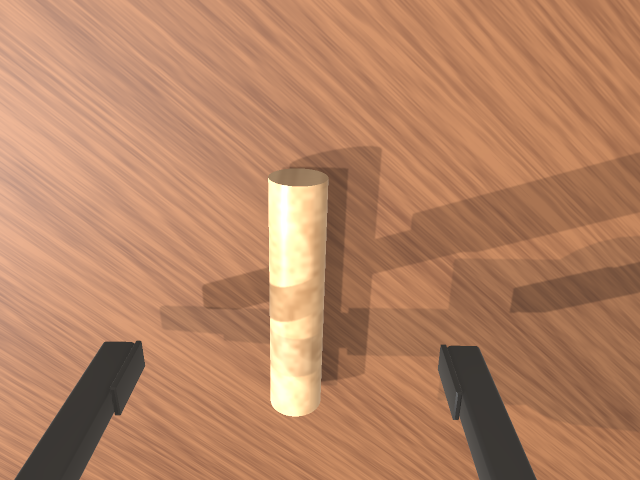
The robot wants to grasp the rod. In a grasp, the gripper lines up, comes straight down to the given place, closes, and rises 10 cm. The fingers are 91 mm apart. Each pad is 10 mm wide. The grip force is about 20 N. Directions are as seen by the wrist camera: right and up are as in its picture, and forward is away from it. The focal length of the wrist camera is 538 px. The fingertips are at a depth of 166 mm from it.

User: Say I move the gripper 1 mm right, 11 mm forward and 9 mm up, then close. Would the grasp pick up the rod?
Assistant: Yes
